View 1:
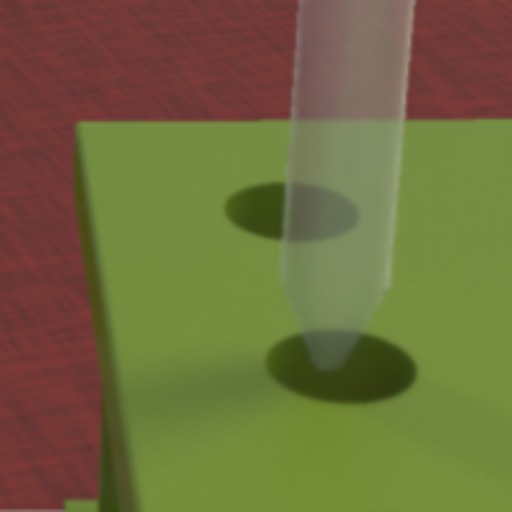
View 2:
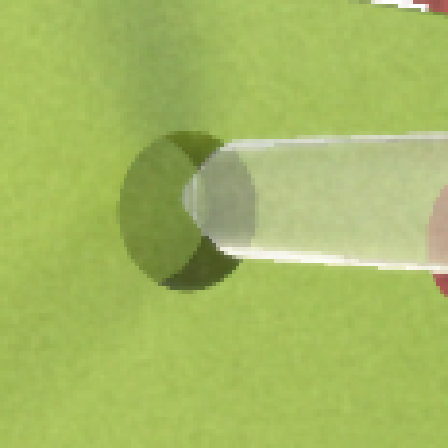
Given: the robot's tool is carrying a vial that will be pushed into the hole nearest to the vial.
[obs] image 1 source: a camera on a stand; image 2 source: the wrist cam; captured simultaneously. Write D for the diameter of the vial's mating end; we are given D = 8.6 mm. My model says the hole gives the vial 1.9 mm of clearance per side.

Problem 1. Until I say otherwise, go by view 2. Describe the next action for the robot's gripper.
It's lined up and straight, so guide it straight in.
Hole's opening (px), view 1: x=341, y=366
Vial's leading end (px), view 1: x=328, y=363
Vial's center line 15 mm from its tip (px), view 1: x=341, y=196
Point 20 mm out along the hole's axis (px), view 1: x=359, y=141
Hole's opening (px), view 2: x=189, y=210
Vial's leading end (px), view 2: x=192, y=197
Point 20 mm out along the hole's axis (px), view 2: x=338, y=216
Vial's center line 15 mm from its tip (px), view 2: x=301, y=199
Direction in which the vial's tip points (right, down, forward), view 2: [-0.42, 0.01, 0.91]
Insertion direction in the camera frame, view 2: [-0.42, 0.01, 0.91]
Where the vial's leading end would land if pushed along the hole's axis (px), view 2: x=191, y=197
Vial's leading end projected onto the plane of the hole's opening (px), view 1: x=328, y=365
